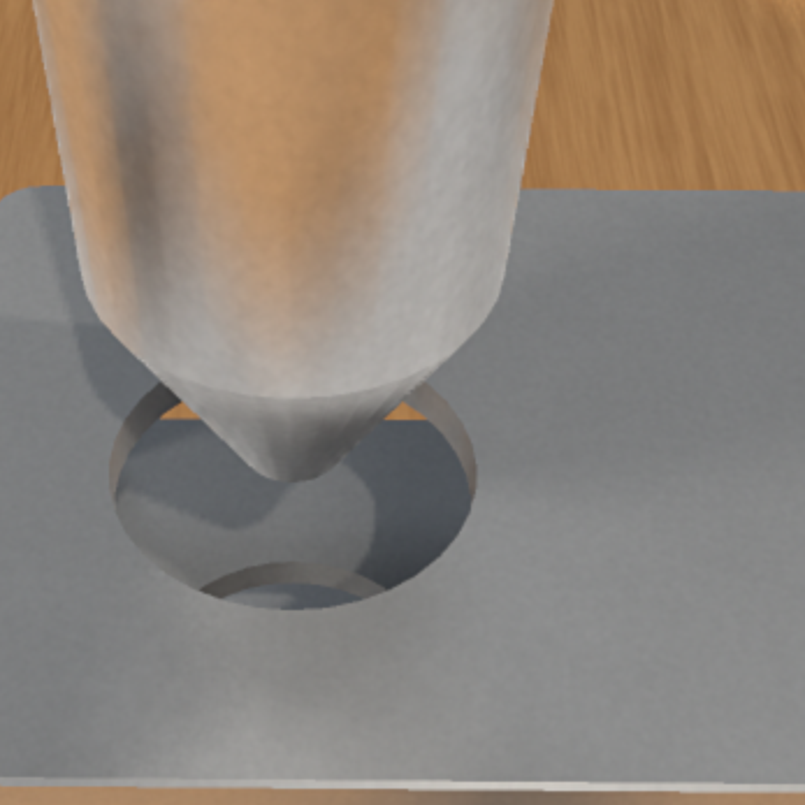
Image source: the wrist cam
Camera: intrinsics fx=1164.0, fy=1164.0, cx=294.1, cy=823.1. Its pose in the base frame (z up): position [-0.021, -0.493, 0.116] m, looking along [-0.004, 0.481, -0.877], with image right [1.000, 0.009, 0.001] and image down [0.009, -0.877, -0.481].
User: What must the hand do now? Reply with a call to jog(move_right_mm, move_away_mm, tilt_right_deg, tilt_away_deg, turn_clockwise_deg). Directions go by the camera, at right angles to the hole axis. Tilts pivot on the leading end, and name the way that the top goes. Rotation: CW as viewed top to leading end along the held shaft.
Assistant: jog(0.0, -0.2, 0, 0, 0)

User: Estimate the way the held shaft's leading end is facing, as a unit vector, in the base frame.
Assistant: [0.00, 0.00, -1.00]

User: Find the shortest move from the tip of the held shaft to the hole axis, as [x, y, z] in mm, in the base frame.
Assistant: [0.0, -0.2, 0.0]

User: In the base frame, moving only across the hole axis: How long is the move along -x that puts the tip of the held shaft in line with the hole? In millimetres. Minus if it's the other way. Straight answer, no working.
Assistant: 0.0

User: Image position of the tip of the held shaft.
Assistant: [292, 444]

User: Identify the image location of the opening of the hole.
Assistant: [292, 465]

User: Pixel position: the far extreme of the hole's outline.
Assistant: [292, 340]

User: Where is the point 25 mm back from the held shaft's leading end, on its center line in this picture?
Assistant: [292, 101]

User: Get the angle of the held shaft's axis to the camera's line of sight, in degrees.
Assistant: 47°

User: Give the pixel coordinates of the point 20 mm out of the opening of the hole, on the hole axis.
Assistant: [292, 219]

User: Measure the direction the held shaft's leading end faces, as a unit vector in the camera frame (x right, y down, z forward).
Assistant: [0.00, 0.48, 0.88]

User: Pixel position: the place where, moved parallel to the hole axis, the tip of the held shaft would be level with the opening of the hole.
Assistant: [292, 463]

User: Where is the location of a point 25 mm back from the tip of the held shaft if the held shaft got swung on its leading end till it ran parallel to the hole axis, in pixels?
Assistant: [292, 101]
